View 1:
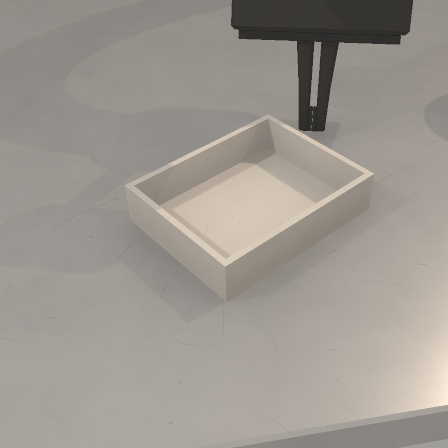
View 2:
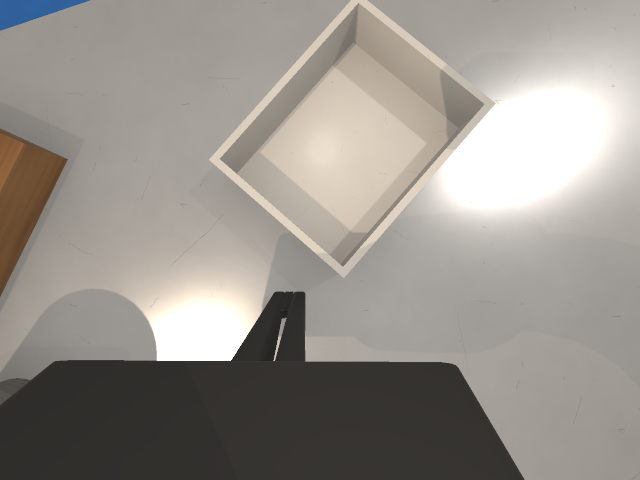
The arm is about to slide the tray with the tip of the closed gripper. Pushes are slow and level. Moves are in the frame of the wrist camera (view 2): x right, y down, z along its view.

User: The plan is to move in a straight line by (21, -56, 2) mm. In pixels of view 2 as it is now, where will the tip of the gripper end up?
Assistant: (325, 199)

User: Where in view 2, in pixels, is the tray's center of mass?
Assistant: (347, 146)

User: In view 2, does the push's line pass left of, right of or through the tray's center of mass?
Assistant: Through it

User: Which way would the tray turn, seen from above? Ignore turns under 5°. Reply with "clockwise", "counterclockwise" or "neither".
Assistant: neither

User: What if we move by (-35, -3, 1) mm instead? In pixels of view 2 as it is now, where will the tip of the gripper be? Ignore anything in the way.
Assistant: (229, 289)
